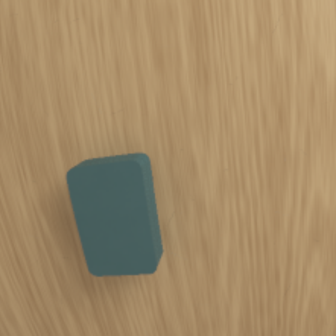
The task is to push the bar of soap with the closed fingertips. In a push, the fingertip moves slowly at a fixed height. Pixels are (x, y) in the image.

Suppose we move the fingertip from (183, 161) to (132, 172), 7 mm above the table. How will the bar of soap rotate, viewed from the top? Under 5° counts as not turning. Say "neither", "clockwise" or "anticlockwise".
anticlockwise
